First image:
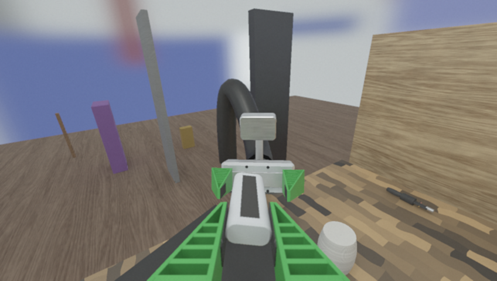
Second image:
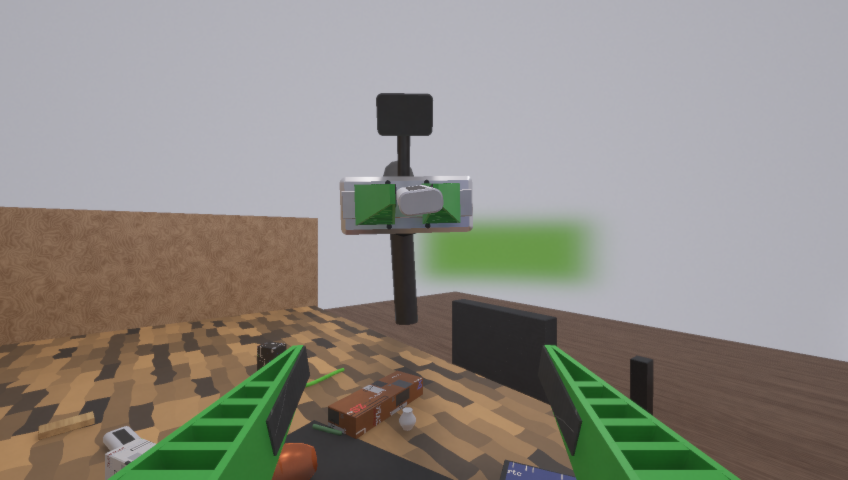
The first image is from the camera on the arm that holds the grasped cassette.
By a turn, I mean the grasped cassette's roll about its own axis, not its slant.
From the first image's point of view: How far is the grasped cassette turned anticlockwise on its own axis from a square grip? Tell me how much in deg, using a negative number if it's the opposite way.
-7
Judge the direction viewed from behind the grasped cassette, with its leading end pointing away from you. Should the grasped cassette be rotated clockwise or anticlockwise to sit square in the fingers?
Anticlockwise
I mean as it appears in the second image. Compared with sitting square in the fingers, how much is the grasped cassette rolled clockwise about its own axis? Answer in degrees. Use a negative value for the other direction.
-7
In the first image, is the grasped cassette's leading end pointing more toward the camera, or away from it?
Away
